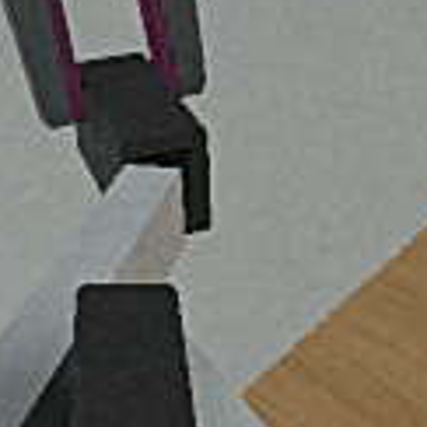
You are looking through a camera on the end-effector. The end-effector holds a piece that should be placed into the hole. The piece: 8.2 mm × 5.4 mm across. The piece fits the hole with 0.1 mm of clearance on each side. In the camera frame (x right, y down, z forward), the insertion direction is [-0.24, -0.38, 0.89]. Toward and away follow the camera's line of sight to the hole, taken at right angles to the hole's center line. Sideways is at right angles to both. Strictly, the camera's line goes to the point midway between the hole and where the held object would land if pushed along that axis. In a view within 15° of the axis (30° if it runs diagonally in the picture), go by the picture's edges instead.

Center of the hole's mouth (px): (166, 188)
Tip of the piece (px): (155, 205)
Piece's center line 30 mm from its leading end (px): (30, 404)
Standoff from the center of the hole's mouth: 9 mm
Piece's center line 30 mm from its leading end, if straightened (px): (282, 412)
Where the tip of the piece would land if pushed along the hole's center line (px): (129, 163)
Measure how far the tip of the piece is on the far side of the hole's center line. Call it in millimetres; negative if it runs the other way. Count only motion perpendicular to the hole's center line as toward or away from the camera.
-5
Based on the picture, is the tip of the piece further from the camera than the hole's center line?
No
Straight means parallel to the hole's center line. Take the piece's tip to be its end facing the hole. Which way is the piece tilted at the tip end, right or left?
Right
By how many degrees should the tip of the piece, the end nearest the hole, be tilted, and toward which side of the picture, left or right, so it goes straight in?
29° to the left
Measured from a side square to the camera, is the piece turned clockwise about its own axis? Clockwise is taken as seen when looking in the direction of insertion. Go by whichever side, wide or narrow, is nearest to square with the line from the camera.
No
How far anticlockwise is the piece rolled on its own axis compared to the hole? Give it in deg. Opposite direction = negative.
1
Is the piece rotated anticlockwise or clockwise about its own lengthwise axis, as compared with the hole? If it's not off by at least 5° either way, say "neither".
neither
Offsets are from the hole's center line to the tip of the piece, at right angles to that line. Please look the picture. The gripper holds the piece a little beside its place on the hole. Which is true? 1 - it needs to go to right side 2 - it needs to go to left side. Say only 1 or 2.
1
